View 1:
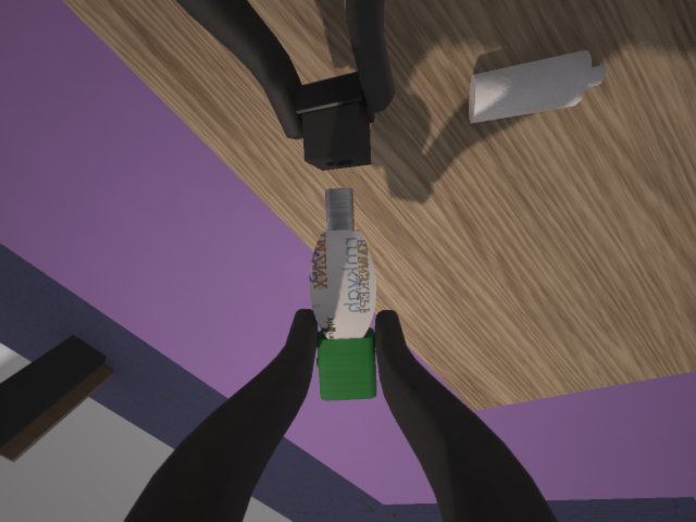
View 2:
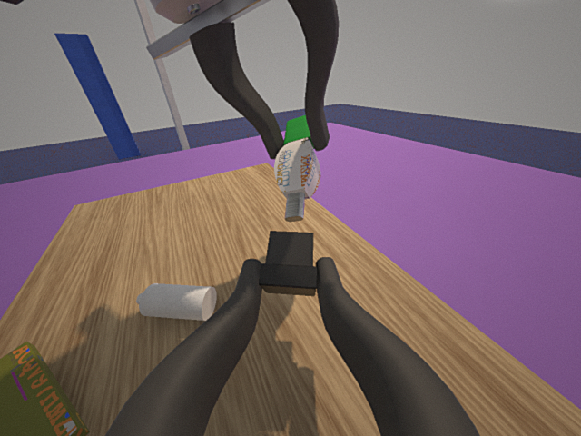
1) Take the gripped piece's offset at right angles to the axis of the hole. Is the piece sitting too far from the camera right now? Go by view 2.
No
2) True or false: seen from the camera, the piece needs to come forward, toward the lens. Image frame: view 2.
False
